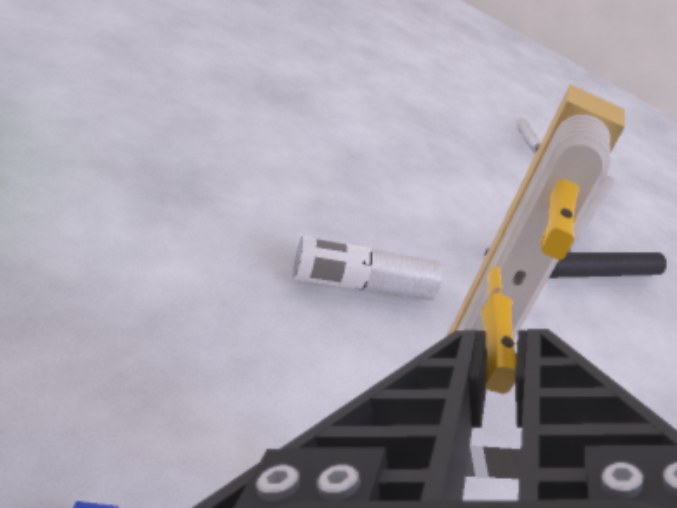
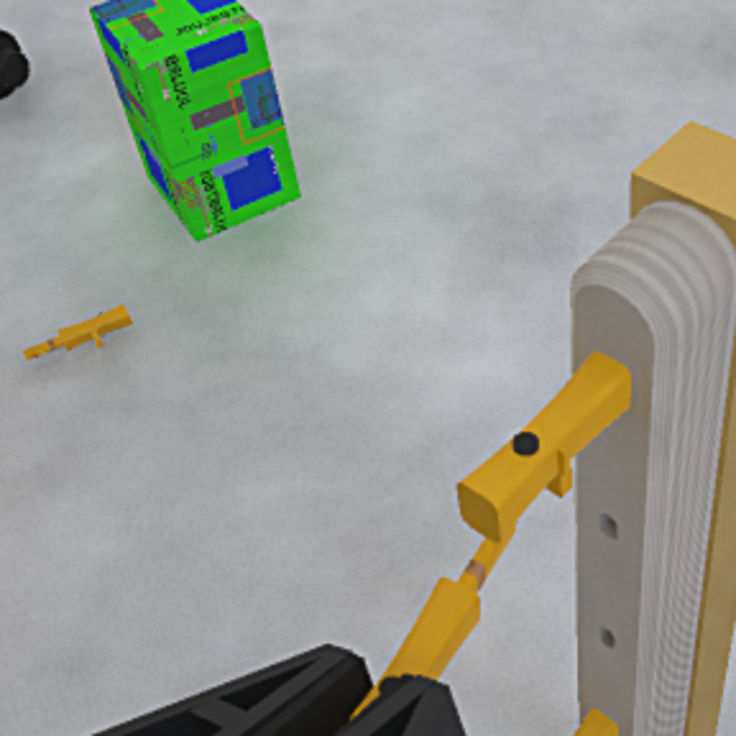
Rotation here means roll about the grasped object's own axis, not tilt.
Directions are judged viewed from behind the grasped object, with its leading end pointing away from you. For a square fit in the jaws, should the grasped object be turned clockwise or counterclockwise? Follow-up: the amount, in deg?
counterclockwise, 29°
